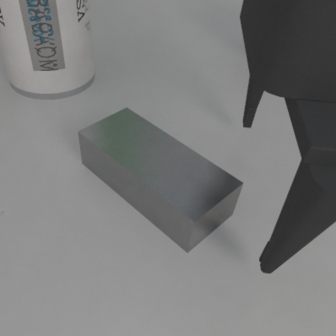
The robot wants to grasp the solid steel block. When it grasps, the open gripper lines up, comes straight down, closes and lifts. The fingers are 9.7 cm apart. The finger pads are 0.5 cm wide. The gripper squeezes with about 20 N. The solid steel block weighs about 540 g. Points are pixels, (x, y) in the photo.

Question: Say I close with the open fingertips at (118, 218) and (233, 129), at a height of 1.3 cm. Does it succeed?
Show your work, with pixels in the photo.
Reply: Way in: clear.
The fingers overlap it by 1.1 cm from their tips.
Width at the pads: 3.5 cm
Once gripped, the pads press on it about 5° from head-on.
Weight: about 540 g
Center of mass: (153, 172), 1.0 cm horizontally from the middle of where it's gripped
The pads can hold that.
Answer: Yes
